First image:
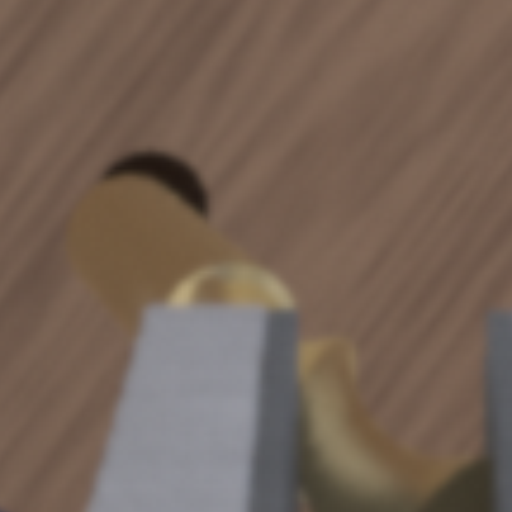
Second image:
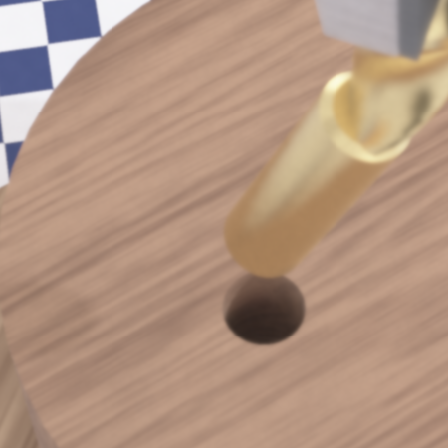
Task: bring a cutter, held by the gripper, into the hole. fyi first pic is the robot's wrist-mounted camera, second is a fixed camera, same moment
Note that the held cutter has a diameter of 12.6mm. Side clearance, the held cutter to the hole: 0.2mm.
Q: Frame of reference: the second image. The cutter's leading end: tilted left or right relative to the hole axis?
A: Left

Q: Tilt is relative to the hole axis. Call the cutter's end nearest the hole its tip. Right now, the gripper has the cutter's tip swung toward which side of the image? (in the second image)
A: Left
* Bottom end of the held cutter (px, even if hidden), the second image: (262, 240)
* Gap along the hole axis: 19 mm
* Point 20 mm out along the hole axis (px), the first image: (131, 252)
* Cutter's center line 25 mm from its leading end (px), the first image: (182, 290)
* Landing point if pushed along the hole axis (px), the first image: (142, 193)
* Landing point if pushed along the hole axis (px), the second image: (261, 297)

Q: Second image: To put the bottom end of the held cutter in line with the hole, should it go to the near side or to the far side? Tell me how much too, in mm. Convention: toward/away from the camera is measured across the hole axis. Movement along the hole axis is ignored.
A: 2 mm to the near side

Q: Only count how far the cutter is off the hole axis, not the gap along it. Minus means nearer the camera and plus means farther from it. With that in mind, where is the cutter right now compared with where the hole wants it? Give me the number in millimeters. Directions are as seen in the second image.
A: +2 mm
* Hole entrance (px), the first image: (151, 208)
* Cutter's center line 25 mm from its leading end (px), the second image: (320, 170)
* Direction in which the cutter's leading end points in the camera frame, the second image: [-0.32, 0.37, 0.87]
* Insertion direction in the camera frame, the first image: [0.02, -0.09, 1.00]
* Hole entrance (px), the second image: (263, 307)
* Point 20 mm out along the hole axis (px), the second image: (264, 246)
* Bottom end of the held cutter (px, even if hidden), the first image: (123, 234)

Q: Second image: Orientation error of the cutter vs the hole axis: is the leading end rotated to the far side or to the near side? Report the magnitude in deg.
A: 6° to the far side

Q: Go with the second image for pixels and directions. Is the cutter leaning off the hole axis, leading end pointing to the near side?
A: No

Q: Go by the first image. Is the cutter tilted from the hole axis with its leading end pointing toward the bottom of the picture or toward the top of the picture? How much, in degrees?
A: 1° down
